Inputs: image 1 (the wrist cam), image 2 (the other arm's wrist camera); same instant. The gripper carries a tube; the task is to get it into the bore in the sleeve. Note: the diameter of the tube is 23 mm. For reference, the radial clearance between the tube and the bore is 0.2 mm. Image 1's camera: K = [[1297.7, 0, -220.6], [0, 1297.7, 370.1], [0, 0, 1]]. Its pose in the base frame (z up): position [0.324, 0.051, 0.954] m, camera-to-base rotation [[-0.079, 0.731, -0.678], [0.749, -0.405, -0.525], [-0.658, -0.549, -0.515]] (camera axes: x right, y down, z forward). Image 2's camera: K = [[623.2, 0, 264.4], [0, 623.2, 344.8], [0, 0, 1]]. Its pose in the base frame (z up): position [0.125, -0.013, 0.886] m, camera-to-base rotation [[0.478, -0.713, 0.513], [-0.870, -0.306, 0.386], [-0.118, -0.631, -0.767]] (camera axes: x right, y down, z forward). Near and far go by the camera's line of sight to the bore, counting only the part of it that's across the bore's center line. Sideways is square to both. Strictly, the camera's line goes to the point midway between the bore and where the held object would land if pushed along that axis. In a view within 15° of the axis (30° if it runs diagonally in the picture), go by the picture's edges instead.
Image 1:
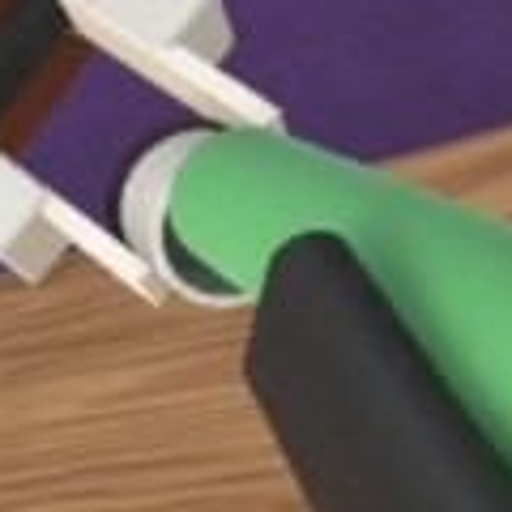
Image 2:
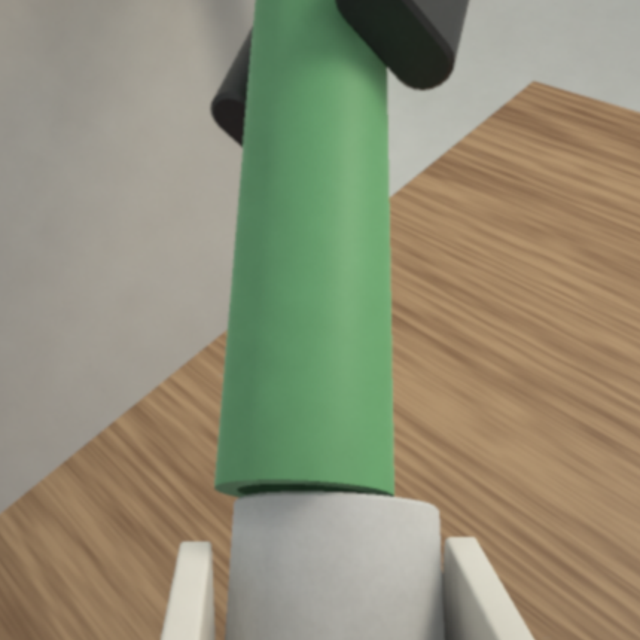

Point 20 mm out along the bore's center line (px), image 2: [336, 362]
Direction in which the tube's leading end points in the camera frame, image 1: [-0.01, -0.32, 0.95]
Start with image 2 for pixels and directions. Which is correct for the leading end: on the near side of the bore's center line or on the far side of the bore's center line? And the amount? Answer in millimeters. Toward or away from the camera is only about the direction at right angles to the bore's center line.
4 mm to the near side
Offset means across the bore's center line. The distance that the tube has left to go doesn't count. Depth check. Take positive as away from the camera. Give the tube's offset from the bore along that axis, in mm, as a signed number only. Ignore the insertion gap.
-4
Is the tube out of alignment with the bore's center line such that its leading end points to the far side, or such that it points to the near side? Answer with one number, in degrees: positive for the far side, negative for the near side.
-1
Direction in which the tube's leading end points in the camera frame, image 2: [-0.06, 0.93, -0.36]
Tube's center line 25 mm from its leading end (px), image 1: [299, 229]
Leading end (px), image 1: [239, 196]
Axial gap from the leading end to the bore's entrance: 1 mm
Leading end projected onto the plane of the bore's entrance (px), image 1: [237, 195]
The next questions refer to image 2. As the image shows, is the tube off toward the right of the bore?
No
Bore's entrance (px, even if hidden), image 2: [334, 505]
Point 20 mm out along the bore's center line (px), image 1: [278, 256]
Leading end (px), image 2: [303, 494]
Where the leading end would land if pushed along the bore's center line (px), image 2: [303, 500]
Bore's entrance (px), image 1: [233, 228]
